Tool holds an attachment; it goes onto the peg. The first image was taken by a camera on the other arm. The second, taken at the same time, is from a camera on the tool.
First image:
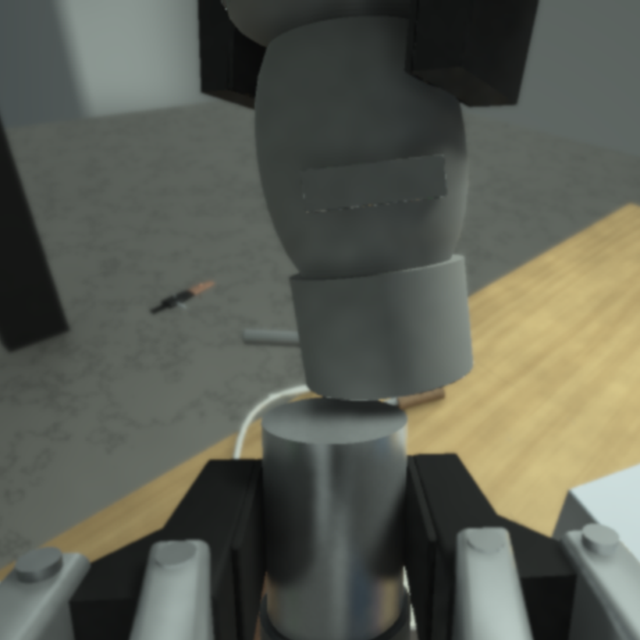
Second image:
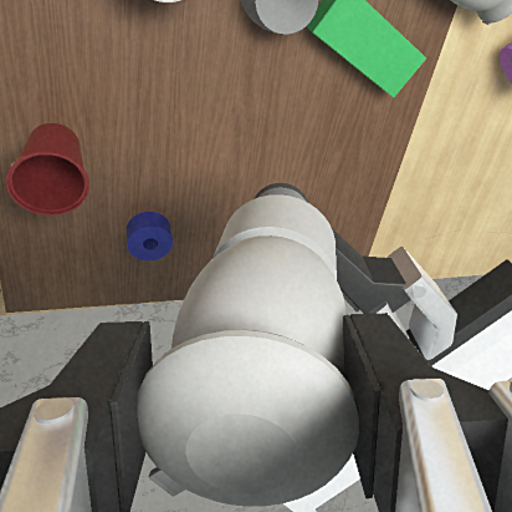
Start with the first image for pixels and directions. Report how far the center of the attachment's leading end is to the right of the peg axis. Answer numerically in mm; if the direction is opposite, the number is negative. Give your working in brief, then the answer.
Leading end at x=389, y=372, peg at x=335, y=417
Gap along the axis ≈ 3.8 mm
Pushed straight on, it lands at x=389, y=390
Its miss has a component of 53.5 px to the right
Scale that way ≈ 5.42 px/mm
Offset = 53.5 / 5.42 = 9.9 mm
Final answer: 9.9

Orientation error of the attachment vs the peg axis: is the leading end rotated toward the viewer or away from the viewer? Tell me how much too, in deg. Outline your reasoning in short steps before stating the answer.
If it were straight, the attachment would be seen about 76° from end-on
It's seen about 74° from end-on
Its back end leans 76 - 74 = 2° toward the viewer, so its leading end points away from the viewer
Final answer: away, 2°

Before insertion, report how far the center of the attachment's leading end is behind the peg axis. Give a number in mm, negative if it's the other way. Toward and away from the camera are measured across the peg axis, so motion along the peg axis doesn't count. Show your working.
The first image: leading end at x=389, y=372, peg at x=335, y=417
The second image: leading end at x=279, y=246, peg at x=284, y=298
Let g be the gap along the axis, d the offset away from the first image's camera, and s the offset to the right in the first image
s ≈ 9.9 mm
In the first image it looks 8.6 mm out along the axis: 0.95 g + 0.32 d - 0.02 s = 8.6
In the second image it looks -14.8 mm out along the axis: 0.47 g - 0.73 d - 0.5 s = -14.8
Solving: g = 3.9 mm, d = 16.0 mm
Final answer: 16.0
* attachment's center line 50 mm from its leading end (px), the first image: x=356, y=101
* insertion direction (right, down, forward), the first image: [-0.02, 0.98, 0.21]
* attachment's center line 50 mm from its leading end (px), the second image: x=258, y=362
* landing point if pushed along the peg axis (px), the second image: x=279, y=242

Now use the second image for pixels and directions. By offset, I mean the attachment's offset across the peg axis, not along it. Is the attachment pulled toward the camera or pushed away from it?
pulled

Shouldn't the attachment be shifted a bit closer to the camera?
No
